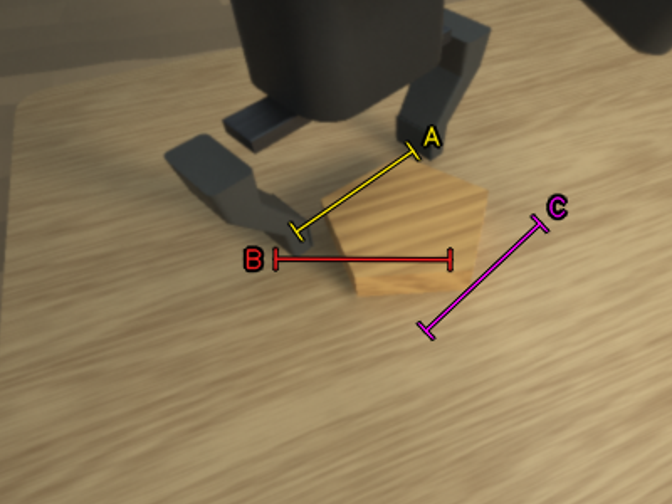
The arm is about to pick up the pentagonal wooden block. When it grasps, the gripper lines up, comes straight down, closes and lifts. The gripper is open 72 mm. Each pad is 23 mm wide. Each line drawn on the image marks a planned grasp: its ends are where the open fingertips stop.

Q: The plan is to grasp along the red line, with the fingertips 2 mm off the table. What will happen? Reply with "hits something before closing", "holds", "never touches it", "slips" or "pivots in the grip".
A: hits something before closing
